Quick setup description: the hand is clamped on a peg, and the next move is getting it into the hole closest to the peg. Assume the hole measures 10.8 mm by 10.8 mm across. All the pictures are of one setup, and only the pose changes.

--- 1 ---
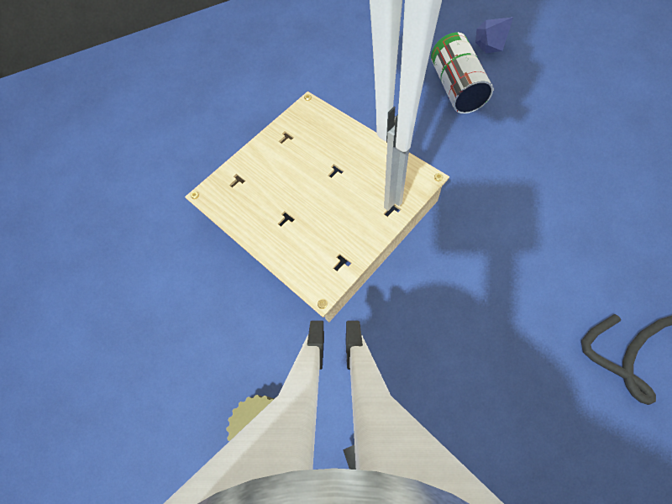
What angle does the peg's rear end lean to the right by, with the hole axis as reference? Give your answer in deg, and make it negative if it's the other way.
0.0
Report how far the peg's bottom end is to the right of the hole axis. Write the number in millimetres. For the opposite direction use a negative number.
0
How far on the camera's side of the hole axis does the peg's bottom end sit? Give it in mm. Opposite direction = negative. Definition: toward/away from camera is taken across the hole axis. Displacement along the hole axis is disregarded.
0
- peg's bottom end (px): (390, 204)
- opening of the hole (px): (390, 210)
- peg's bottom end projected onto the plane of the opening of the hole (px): (390, 210)
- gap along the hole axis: 7 mm

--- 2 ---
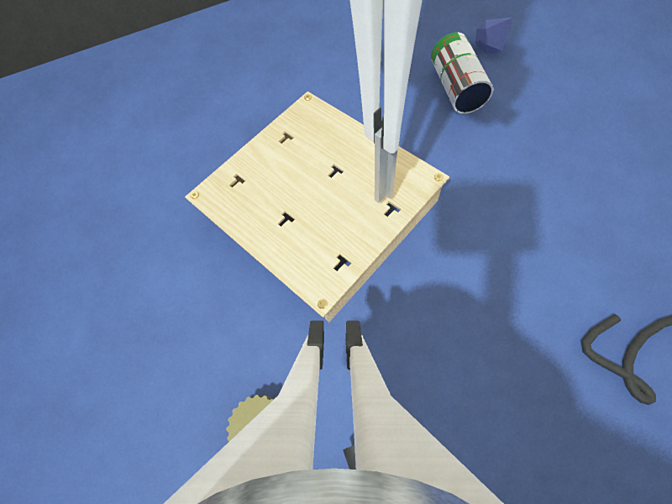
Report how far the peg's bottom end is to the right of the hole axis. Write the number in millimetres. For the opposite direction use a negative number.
-6
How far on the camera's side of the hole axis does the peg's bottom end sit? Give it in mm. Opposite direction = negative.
-5
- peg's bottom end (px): (381, 196)
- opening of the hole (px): (390, 210)
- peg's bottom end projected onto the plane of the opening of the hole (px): (381, 204)
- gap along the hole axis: 9 mm

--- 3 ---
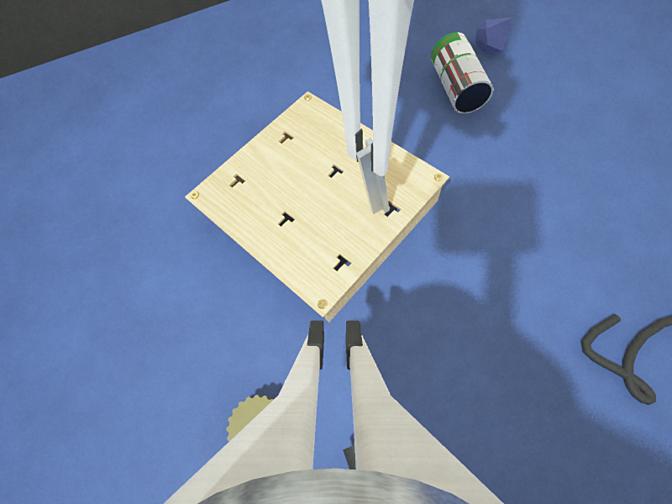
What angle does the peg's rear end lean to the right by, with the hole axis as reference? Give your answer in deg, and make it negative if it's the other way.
-5.3
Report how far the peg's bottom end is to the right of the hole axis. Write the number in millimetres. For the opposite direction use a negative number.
-8
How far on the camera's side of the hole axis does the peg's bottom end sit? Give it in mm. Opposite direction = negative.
0
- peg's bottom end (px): (378, 208)
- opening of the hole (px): (390, 210)
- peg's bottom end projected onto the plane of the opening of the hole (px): (378, 209)
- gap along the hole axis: 1 mm

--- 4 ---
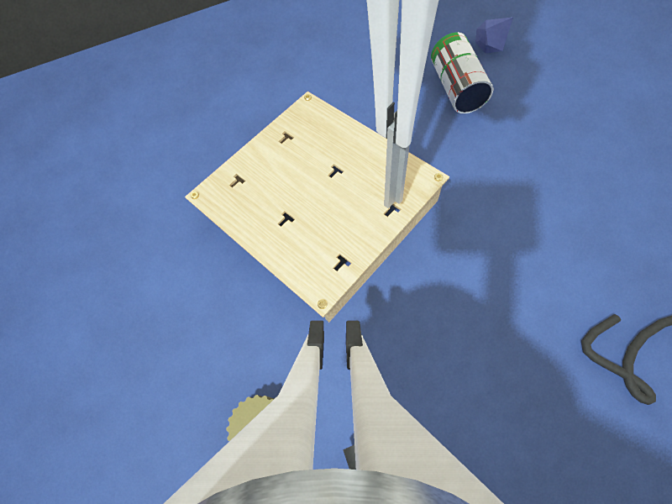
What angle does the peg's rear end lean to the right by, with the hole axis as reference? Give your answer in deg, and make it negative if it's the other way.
-0.1
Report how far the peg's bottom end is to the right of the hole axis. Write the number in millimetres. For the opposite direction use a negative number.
0
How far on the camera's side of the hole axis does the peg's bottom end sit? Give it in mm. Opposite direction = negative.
0
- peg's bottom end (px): (391, 202)
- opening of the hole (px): (390, 210)
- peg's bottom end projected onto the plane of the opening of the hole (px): (390, 210)
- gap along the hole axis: 10 mm

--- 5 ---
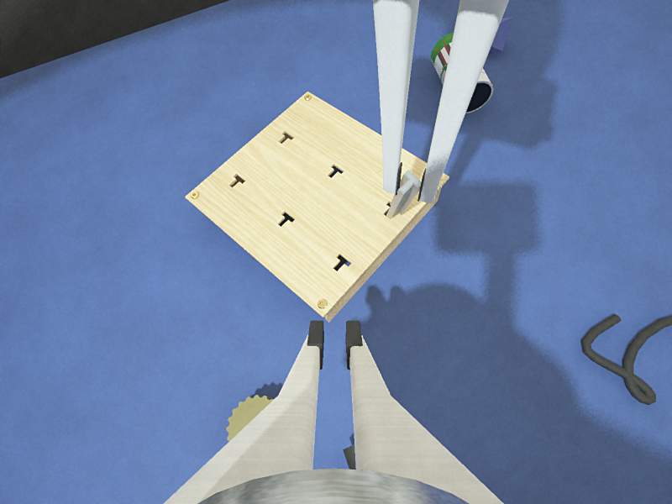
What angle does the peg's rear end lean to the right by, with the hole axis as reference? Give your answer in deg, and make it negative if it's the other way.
4.6
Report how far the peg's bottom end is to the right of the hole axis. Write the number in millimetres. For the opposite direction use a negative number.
2
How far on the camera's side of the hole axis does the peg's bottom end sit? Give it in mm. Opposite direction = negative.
2
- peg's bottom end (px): (393, 212)
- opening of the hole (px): (390, 210)
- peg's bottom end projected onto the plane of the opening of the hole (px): (393, 213)
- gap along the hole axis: 1 mm

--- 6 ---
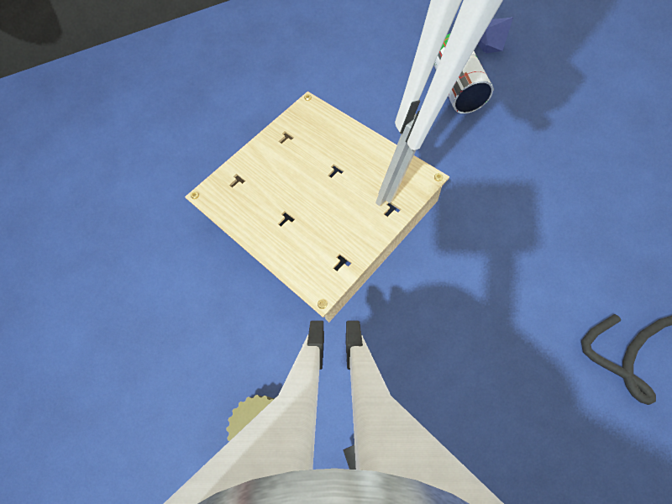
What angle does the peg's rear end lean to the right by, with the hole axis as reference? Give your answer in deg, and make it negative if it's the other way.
12.1
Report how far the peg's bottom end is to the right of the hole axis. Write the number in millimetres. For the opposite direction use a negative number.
-6
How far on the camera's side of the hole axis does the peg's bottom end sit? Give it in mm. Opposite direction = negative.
-5
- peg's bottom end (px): (381, 200)
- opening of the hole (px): (390, 210)
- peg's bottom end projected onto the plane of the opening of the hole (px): (381, 203)
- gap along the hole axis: 4 mm

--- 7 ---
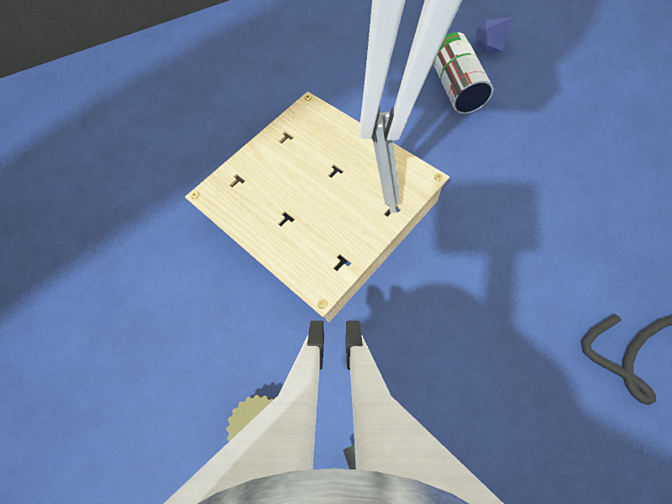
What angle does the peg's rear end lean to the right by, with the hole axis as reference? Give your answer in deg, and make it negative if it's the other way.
-9.1
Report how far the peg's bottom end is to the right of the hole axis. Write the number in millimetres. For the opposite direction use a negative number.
2
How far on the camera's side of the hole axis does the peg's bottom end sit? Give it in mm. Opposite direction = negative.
1
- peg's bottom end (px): (393, 207)
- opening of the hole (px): (390, 210)
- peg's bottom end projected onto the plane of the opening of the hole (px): (392, 211)
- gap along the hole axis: 6 mm

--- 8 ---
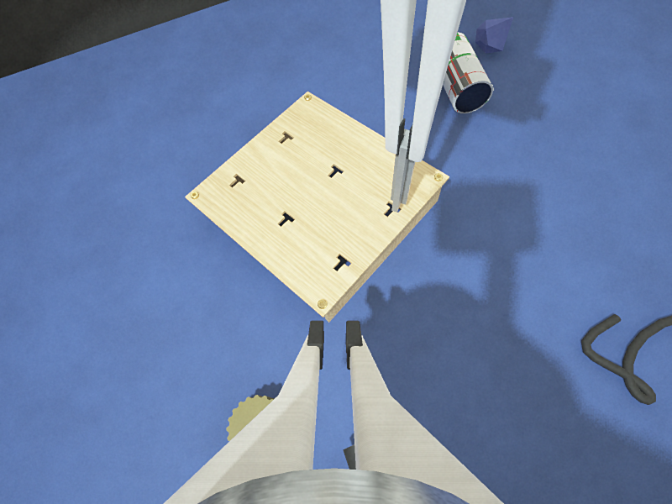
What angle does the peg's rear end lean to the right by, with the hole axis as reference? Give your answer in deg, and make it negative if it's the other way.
0.9
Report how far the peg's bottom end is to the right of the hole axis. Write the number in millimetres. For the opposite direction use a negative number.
4
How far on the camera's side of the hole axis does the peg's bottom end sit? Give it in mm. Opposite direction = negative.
1
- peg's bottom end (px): (397, 205)
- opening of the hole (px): (390, 210)
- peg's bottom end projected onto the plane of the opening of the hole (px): (396, 212)
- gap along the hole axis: 9 mm
